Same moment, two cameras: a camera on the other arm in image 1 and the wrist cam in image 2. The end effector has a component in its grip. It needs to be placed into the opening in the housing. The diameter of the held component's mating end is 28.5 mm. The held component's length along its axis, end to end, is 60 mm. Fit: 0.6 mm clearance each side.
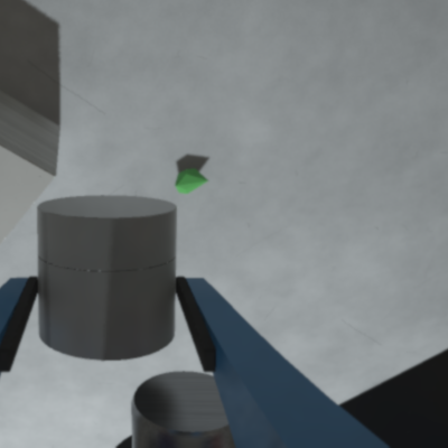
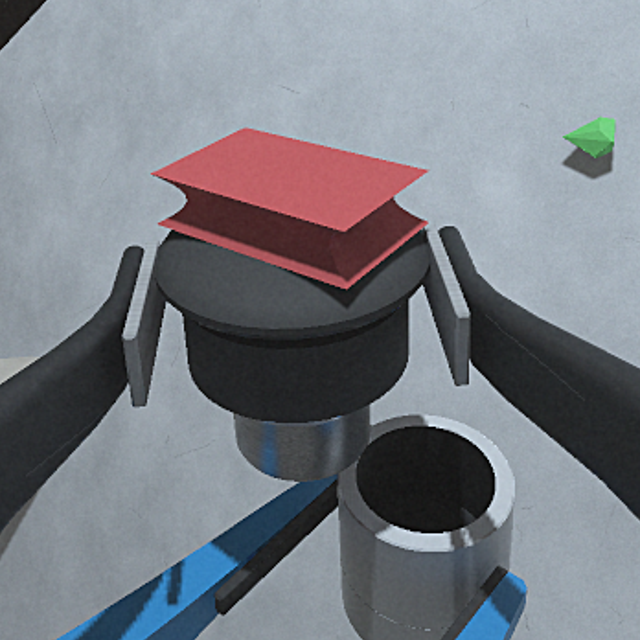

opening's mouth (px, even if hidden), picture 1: (106, 330)
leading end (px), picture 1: (187, 398)
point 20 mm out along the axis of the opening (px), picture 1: (106, 399)
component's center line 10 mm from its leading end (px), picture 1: (188, 435)
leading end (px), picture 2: (303, 434)
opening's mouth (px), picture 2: (424, 475)
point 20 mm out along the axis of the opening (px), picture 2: (426, 402)
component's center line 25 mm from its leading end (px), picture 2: (297, 333)
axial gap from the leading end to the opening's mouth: 11.2 mm
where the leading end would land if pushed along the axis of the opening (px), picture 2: (305, 473)
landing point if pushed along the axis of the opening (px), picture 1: (188, 355)
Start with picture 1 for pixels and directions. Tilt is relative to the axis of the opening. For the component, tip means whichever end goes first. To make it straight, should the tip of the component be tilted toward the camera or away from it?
The tip should be tilted 2° away from the camera.
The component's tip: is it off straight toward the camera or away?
Toward, by 2°.
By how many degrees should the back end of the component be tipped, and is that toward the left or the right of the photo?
2°, toward the left.
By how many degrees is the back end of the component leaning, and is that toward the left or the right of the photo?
2°, toward the right.
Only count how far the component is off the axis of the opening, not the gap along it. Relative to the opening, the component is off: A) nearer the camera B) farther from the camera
A
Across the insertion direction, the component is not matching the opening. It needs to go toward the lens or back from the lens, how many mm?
Back from the lens, 13.8 mm.
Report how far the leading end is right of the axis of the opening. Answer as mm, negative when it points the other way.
21.4
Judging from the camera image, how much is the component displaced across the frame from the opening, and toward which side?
21.4 mm toward the right
